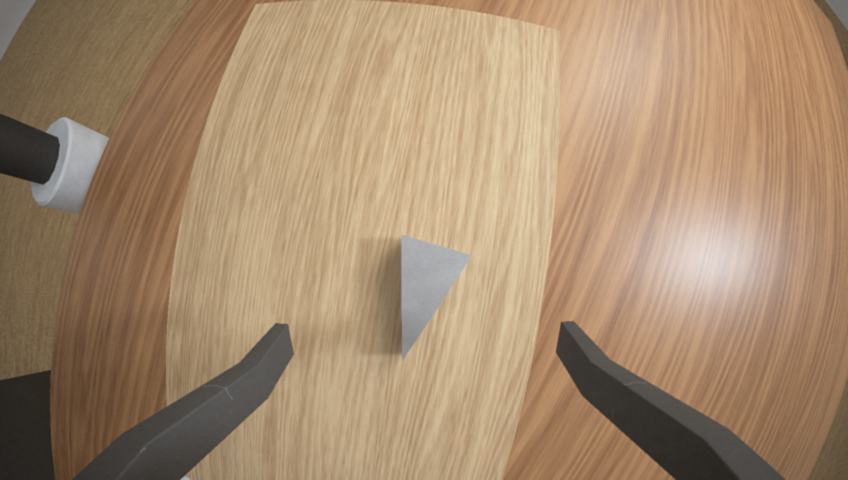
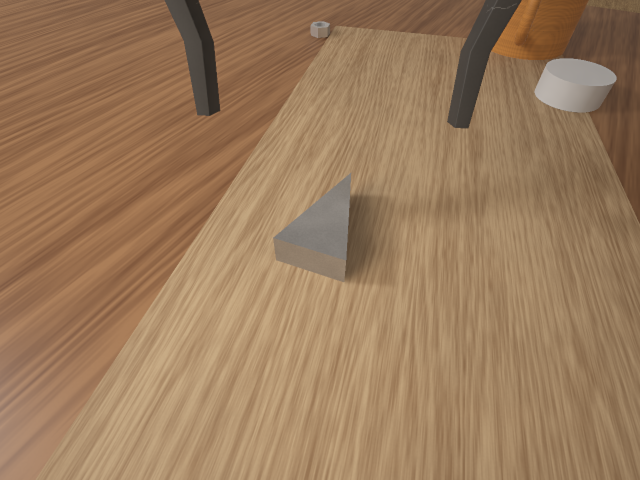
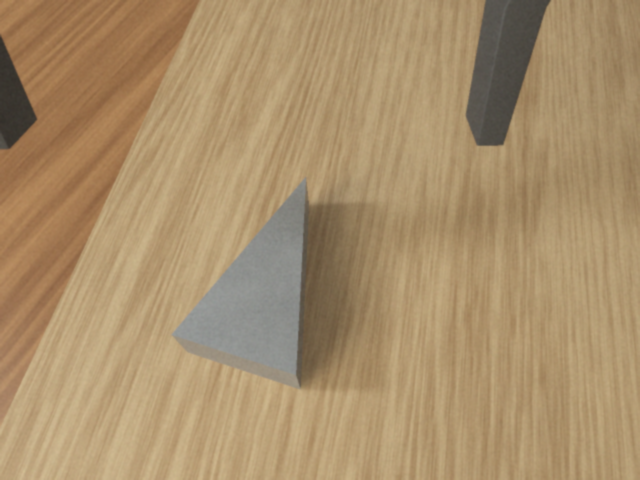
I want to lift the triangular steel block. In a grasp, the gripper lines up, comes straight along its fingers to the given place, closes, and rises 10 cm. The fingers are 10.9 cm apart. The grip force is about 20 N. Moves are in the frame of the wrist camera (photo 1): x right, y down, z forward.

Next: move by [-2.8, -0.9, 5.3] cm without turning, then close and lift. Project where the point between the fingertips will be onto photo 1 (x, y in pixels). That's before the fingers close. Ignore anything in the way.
[371, 297]

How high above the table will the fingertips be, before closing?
1.0 cm

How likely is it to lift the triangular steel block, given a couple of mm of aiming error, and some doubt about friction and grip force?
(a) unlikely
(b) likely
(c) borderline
b
